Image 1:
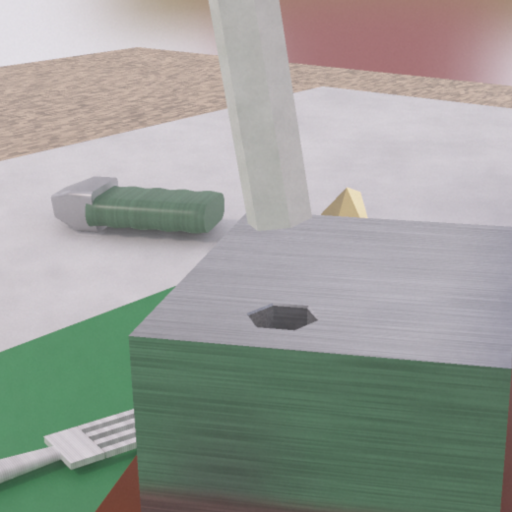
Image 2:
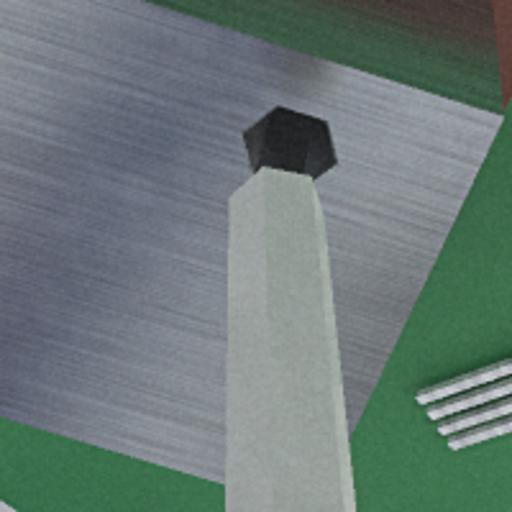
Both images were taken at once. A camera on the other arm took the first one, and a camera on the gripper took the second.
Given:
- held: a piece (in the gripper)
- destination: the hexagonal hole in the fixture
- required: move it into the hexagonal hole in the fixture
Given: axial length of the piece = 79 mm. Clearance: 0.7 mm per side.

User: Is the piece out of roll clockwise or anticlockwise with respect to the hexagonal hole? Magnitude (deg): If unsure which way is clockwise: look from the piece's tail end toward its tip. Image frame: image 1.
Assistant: Anticlockwise, 2°
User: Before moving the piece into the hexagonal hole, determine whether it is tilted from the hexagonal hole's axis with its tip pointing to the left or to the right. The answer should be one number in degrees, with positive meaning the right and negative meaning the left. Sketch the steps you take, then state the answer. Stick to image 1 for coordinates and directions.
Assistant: Tip at [279, 220]
30 mm back along its center line: [247, 23]
If it were straight, that would be at [277, 21]
The difference has a component of 30.2 px to the left
At about 6.92 px/mm, that's 30.2 / 6.92 = 4.4 mm
Its tail end leans asin(4.4 / 30) = 8° that way, so its tip points to the right
So: 8
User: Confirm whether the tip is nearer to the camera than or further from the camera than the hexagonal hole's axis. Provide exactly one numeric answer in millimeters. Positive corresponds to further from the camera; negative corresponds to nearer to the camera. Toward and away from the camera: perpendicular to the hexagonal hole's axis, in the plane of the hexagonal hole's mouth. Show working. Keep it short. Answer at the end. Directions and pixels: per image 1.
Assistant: Image 1: tip at [279, 220], hexagonal hole at [283, 316]
Image 2: tip at [276, 206], hexagonal hole at [289, 150]
Let g be the gap along the axis, d the offset away from image 1's camera, and s the offset to the right in image 1
s ≈ -0.4 mm
In image 1 it looks 14.9 mm out along the axis: 0.93 g + 0.38 d = 14.9
In image 2 it looks 6.0 mm out along the axis: 0.51 g + 0.85 d + 0.11 s = 6.0
Solving: g = 17.4 mm, d = -3.3 mm
So: -3.3
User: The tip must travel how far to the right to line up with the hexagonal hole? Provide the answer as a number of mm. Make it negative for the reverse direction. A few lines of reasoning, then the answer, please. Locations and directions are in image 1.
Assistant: Tip at [279, 220], hexagonal hole at [283, 316]
Gap along the axis ≈ 17.6 mm
Pushed straight in, it lands at [280, 324]
Its miss has a component of 2.3 px to the left
Scale that way ≈ 6.12 px/mm
Offset = 2.3 / 6.12 = 0.4 mm
So: 0.4
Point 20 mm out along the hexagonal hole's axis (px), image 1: [282, 199]
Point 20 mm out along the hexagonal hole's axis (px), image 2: [268, 245]
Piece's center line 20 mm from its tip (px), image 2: [282, 329]
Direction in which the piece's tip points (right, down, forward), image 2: [-0.01, -0.58, 0.81]
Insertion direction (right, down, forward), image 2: [0.14, -0.56, 0.82]
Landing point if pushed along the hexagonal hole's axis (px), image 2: [294, 126]
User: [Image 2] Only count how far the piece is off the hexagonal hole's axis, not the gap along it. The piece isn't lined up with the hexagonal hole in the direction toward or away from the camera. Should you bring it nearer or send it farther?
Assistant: Farther
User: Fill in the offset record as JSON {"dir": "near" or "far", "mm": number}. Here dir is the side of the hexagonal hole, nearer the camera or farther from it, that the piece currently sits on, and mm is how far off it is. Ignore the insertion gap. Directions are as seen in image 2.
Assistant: {"dir": "near", "mm": 3.5}
